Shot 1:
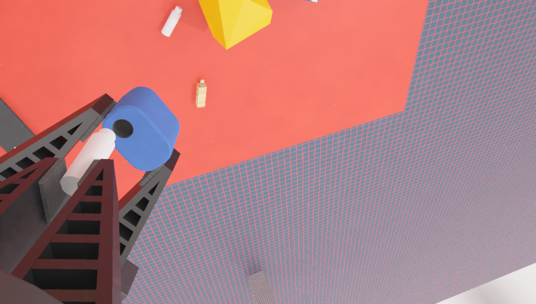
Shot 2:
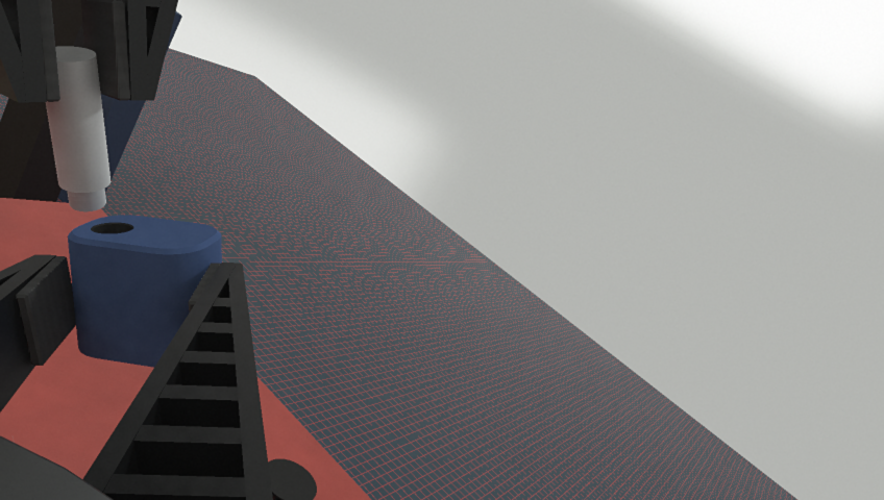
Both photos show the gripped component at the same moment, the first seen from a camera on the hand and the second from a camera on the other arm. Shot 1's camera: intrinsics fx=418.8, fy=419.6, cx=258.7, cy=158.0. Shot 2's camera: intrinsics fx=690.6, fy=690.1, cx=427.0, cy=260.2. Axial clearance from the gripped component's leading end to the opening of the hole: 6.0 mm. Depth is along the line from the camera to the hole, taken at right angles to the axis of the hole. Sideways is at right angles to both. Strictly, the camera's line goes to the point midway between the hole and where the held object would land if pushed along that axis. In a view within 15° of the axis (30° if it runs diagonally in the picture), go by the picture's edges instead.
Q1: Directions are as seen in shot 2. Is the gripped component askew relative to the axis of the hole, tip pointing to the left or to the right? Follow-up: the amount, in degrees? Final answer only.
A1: right, 2°
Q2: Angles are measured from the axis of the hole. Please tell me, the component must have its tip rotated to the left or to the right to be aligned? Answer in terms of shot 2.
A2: To the left.
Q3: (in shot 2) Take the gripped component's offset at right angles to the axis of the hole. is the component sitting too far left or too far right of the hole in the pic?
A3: too far left
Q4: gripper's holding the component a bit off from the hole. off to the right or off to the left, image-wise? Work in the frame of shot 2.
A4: to the left
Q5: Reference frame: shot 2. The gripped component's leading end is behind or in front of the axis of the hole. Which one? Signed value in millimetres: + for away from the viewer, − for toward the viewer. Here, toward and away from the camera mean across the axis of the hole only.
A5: -2
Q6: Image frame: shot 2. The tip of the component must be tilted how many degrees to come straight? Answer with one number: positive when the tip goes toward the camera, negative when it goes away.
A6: +13°
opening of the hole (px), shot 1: (122, 128)
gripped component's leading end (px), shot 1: (107, 135)
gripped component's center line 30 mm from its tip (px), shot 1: (75, 184)
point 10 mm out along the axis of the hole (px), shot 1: (116, 138)
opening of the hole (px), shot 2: (112, 228)
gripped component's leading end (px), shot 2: (88, 204)
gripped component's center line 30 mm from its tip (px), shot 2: (68, 60)
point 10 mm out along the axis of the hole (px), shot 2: (109, 182)
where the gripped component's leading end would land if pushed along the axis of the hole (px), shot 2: (90, 231)
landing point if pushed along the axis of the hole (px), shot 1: (111, 129)
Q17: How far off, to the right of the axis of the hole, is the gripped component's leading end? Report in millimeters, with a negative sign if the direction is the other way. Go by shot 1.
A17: -5
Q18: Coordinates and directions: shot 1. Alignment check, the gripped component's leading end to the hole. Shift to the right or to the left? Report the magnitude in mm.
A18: right, 5 mm
